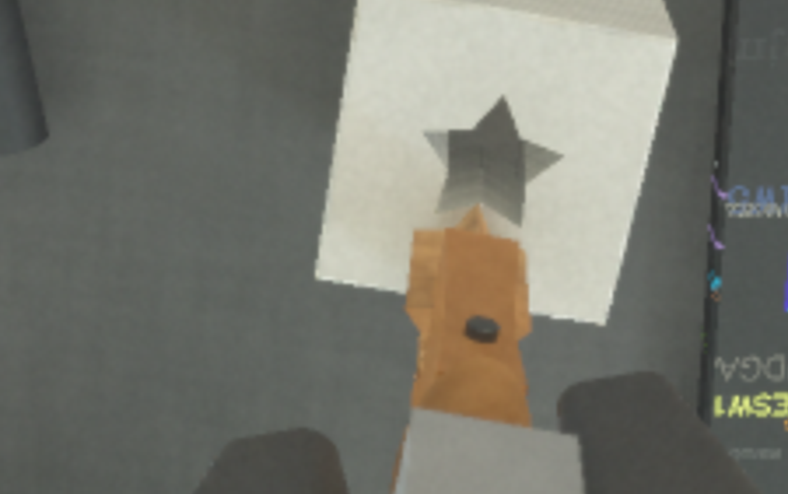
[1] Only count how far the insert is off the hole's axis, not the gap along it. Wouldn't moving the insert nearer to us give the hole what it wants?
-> Yes

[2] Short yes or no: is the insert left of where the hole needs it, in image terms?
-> Yes

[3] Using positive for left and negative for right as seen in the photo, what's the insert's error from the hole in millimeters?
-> +2 mm

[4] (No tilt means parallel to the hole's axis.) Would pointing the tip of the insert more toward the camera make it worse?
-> No
